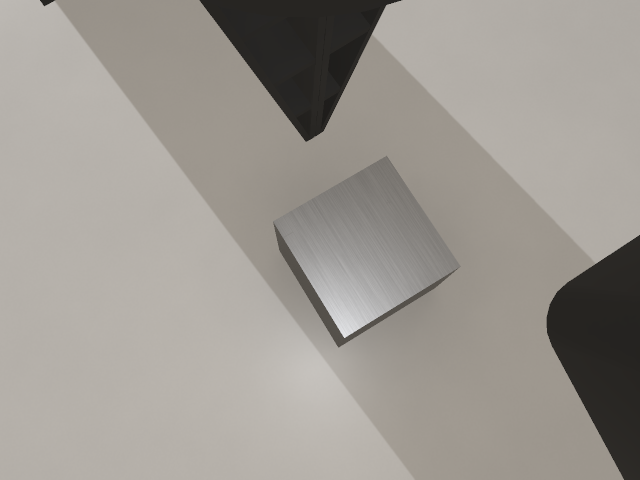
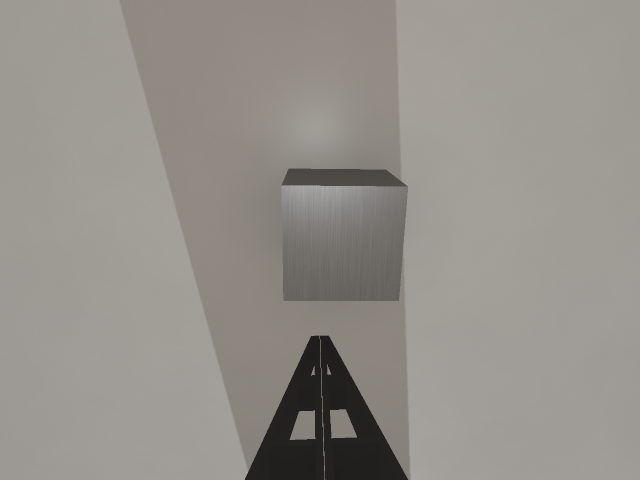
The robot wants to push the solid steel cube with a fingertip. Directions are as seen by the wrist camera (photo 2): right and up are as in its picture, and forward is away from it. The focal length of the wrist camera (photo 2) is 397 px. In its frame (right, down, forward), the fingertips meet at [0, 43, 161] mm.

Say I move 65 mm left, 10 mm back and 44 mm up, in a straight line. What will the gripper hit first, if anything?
Nothing

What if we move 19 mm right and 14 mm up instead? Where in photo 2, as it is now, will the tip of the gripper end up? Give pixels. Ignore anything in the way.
[366, 312]

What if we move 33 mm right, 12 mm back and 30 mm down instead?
[407, 433]
